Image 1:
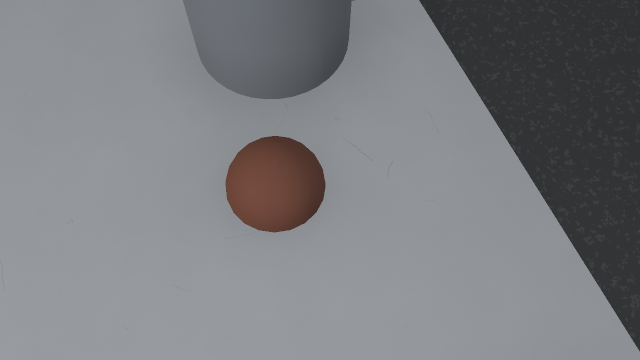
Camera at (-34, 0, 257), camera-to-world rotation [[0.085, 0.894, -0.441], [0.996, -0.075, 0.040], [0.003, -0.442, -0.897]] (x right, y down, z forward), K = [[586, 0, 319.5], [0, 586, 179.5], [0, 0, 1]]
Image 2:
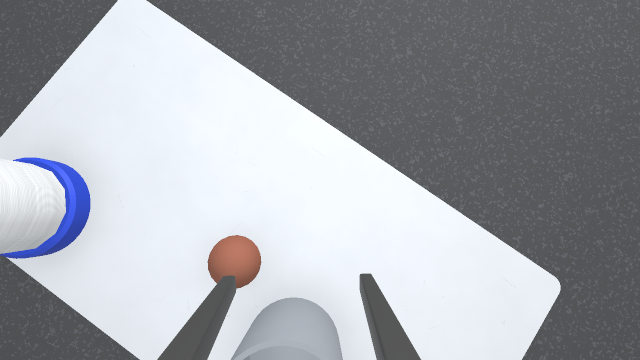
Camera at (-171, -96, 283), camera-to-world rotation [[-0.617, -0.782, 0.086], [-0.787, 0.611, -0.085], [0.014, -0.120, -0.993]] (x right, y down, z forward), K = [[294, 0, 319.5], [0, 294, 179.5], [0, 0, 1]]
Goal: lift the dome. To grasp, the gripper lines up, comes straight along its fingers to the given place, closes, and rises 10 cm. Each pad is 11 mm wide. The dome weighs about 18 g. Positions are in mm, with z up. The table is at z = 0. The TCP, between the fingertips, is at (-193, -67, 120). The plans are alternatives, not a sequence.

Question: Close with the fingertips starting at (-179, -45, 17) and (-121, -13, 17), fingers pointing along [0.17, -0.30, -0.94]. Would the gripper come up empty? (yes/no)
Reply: yes

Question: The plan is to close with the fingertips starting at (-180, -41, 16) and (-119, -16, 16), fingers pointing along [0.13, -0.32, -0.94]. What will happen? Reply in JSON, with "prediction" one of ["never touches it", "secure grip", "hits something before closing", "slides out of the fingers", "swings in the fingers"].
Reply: {"prediction": "slides out of the fingers"}

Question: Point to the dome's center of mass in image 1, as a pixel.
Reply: (274, 177)

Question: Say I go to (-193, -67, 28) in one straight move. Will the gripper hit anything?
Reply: No

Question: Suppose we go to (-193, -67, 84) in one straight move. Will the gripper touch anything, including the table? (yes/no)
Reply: no
